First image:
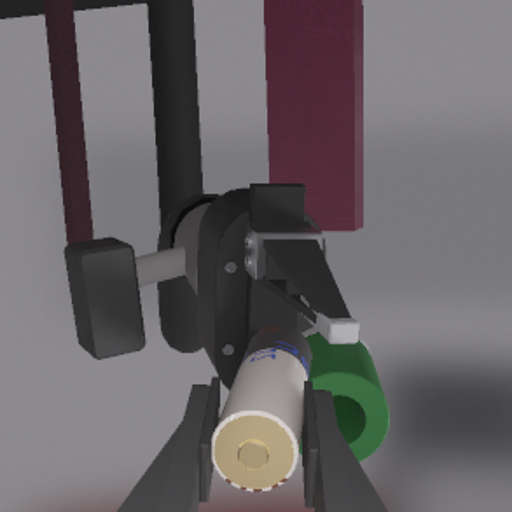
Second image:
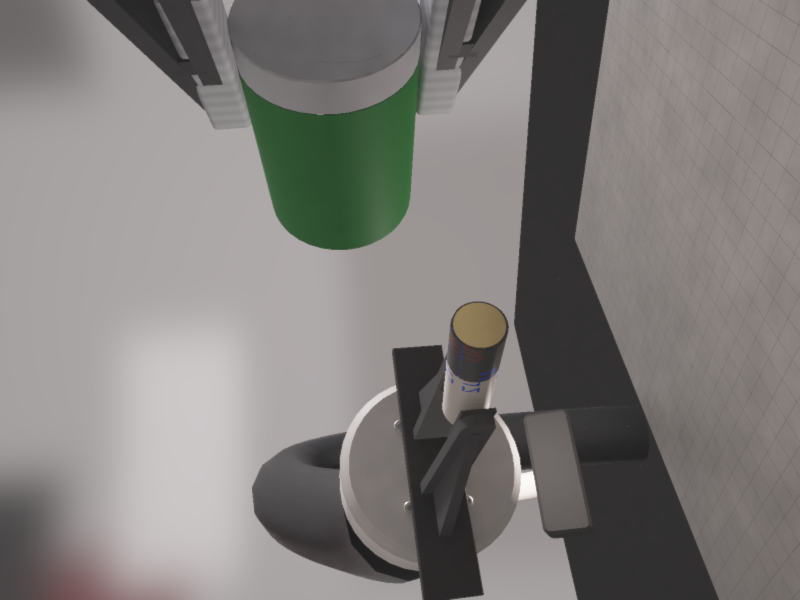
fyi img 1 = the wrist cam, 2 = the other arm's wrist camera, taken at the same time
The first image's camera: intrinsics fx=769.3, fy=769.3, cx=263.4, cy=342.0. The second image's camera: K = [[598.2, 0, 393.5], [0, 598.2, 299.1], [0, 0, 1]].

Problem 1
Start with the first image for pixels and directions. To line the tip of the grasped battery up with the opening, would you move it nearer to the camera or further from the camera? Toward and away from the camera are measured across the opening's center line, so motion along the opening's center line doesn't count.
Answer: Further
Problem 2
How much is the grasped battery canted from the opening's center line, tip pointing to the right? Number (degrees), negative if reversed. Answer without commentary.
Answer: +5
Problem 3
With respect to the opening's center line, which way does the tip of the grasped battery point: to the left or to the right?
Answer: Right
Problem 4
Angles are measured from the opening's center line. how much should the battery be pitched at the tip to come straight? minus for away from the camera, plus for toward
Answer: +3°
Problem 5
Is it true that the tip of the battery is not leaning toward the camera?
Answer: Yes
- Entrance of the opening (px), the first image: (337, 421)
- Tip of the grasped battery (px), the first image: (279, 355)
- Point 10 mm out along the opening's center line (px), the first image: (340, 437)
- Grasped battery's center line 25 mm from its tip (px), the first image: (268, 396)
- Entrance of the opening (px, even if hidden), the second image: (341, 193)
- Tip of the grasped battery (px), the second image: (479, 324)
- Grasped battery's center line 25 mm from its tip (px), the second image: (471, 371)
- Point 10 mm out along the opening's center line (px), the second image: (344, 222)
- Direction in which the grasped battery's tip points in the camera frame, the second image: [-0.03, -0.56, -0.83]
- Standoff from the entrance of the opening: 32 mm
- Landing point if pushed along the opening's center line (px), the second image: (502, 251)
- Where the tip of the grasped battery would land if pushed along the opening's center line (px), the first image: (278, 311)
